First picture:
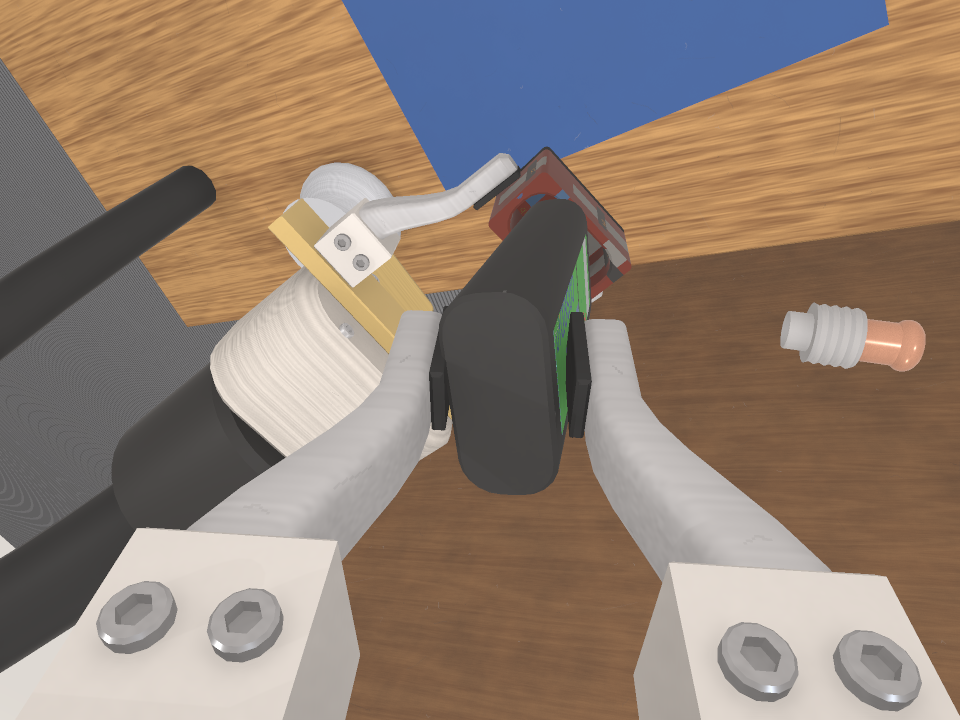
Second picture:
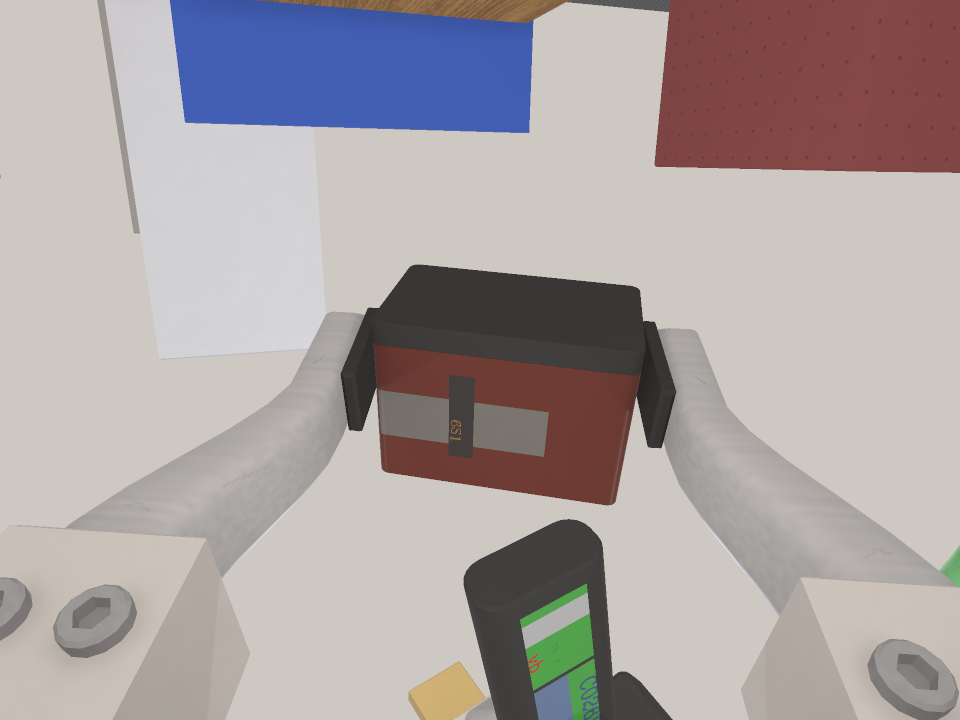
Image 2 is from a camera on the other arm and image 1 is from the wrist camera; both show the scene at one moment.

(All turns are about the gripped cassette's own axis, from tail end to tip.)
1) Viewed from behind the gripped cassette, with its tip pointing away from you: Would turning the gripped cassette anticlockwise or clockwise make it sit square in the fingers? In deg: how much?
clockwise, 9 deg
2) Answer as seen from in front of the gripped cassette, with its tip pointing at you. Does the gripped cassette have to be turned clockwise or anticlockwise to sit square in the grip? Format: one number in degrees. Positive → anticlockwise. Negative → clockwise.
9
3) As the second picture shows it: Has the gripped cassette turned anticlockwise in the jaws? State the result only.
no
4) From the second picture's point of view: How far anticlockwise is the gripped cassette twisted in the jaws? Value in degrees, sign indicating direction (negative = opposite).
-9
